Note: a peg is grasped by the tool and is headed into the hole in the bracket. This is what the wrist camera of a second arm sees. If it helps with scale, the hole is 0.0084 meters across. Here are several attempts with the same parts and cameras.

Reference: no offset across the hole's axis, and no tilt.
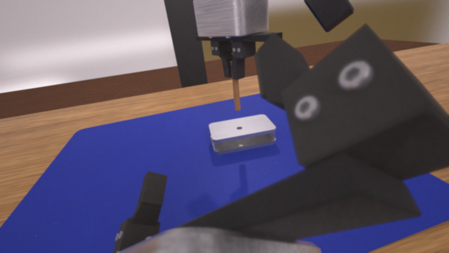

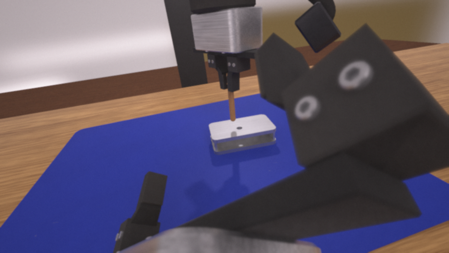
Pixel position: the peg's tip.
(233, 121)
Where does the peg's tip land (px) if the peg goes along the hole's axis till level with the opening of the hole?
(233, 128)
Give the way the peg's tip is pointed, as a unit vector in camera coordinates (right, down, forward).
[0.09, 0.89, 0.45]

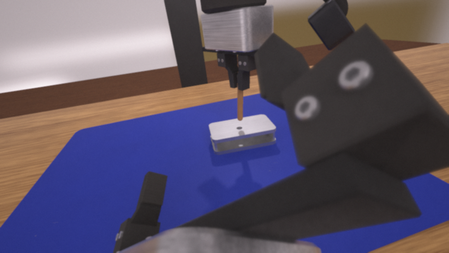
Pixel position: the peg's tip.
(240, 120)
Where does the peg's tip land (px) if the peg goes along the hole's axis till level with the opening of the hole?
(240, 127)
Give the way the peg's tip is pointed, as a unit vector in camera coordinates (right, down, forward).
[0.02, 0.91, 0.40]

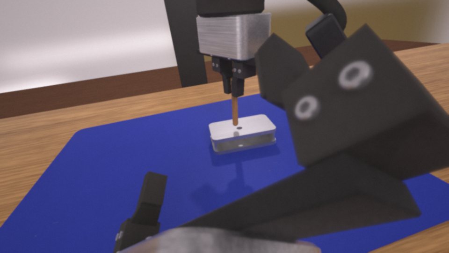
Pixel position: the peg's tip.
(235, 125)
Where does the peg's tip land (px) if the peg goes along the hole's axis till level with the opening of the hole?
(235, 129)
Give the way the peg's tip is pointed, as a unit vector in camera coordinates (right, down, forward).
[0.06, 0.88, 0.48]

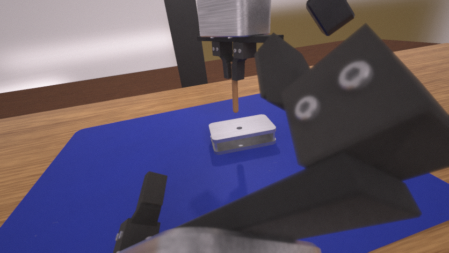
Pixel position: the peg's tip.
(235, 112)
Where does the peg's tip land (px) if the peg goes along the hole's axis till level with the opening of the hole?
(237, 128)
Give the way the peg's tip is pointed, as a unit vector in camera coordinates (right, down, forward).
[0.06, 0.90, 0.43]

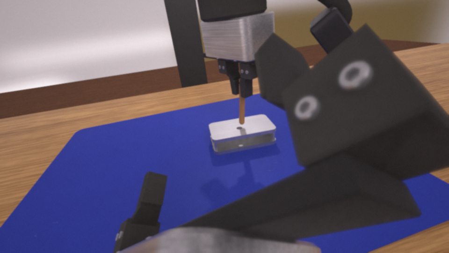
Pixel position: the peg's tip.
(241, 124)
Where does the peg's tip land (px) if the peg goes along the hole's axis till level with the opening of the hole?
(241, 126)
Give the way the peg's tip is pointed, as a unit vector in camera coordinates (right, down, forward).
[0.03, 0.83, 0.56]
